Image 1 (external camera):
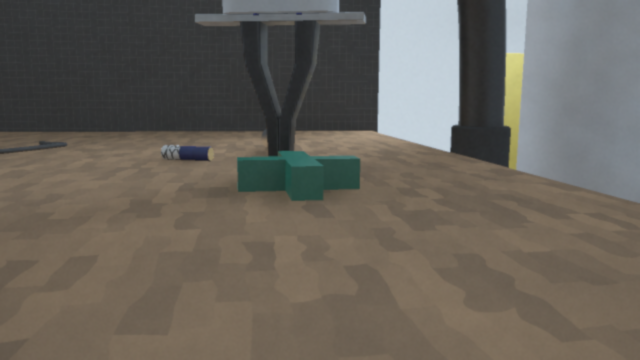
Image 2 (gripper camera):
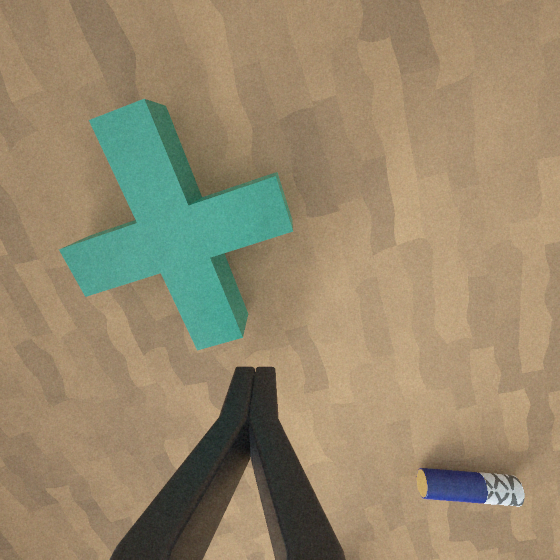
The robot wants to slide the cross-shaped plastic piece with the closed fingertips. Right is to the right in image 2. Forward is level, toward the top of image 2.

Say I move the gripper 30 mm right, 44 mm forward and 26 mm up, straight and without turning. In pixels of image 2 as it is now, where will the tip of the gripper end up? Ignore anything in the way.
[338, 330]

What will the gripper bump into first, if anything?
Nothing

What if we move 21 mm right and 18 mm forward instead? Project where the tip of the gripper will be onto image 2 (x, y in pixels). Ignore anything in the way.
[304, 352]

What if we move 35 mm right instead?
[335, 388]
